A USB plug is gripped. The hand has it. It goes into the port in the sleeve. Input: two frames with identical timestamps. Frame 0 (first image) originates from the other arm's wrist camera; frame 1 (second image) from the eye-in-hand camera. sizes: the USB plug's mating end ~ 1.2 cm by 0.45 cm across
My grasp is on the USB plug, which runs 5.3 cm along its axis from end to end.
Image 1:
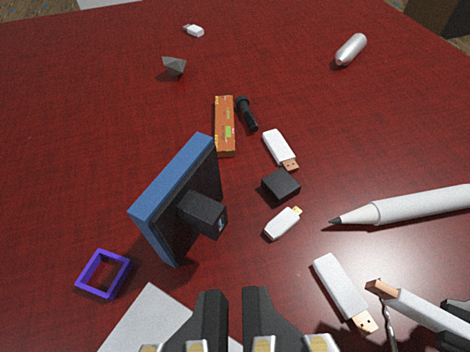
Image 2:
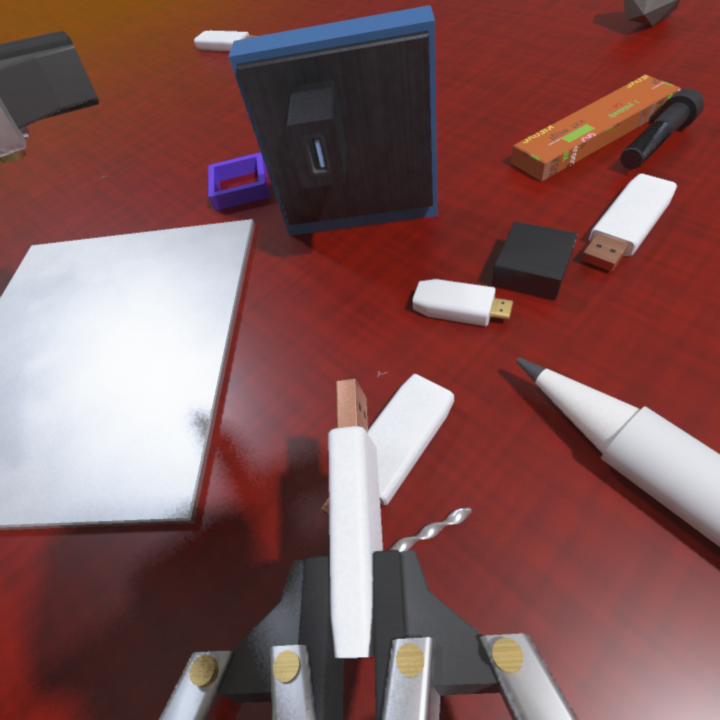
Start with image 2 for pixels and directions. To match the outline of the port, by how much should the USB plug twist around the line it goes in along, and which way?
Clockwise, 5°.

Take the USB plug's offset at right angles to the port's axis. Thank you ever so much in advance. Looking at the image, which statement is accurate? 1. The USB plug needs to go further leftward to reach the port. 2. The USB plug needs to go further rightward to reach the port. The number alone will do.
1

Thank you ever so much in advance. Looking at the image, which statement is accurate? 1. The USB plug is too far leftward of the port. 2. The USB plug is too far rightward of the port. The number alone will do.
2

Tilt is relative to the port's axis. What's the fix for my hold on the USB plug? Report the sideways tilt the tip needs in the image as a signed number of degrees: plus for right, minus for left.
2°

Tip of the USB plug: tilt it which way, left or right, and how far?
2° to the right

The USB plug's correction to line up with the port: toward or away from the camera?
Toward

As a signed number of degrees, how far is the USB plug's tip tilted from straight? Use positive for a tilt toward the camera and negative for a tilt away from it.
+8°

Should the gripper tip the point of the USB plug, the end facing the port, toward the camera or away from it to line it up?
Away from it
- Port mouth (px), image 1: (220, 223)
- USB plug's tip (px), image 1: (370, 283)
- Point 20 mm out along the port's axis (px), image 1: (250, 238)
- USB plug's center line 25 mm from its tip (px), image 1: (416, 309)
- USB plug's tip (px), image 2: (351, 389)
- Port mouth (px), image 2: (317, 155)
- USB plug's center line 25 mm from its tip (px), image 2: (355, 497)
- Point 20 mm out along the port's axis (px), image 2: (315, 192)
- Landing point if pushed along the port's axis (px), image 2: (348, 170)
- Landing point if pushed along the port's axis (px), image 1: (229, 217)

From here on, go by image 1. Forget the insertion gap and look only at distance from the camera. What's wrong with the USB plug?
Too far from the camera.
